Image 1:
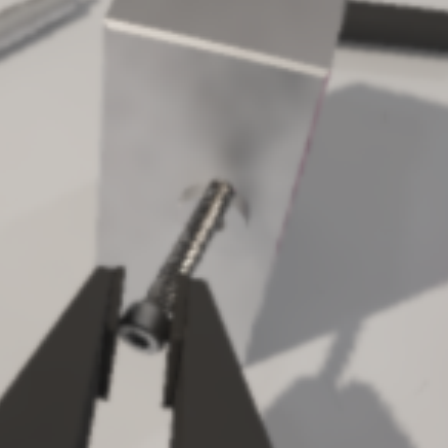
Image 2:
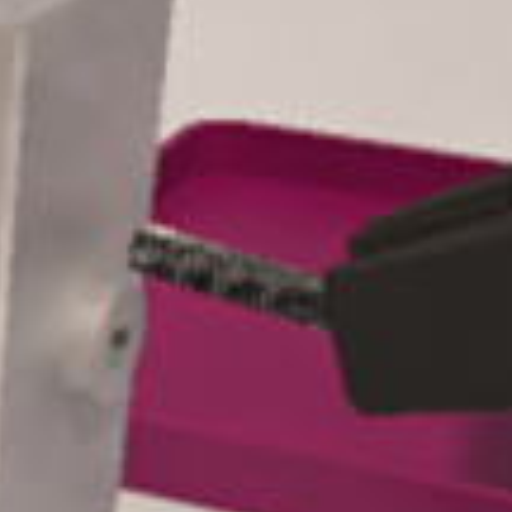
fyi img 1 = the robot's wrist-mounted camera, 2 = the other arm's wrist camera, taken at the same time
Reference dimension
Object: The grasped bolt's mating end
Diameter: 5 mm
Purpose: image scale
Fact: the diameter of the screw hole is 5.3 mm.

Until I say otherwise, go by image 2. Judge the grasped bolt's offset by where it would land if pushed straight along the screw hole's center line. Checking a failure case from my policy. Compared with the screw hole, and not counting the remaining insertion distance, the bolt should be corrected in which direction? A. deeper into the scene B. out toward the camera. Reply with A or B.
A
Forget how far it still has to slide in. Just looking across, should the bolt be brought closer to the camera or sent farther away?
farther away
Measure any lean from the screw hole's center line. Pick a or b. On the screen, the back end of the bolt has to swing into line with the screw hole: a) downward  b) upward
b
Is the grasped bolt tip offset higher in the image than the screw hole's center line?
yes
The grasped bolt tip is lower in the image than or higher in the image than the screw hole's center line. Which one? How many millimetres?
higher, 10.1 mm
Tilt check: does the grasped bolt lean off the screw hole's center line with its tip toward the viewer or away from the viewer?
away
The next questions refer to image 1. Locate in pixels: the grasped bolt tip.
(223, 188)
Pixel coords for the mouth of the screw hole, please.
(211, 222)
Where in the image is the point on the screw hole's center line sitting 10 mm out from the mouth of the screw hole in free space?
(198, 267)
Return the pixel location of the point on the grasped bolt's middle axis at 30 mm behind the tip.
(145, 328)
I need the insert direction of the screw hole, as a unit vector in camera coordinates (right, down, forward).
[0.26, -0.76, 0.59]
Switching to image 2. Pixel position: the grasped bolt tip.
(138, 246)
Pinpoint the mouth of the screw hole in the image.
(118, 345)
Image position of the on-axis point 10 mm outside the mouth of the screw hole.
(205, 365)
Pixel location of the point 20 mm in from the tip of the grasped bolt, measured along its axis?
(302, 298)
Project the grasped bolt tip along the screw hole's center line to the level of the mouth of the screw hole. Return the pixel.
(132, 245)
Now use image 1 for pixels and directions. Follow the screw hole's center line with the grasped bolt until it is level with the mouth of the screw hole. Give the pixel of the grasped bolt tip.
(223, 185)
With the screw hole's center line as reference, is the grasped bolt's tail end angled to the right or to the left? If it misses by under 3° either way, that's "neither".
left
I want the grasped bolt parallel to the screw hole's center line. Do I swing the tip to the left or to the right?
left
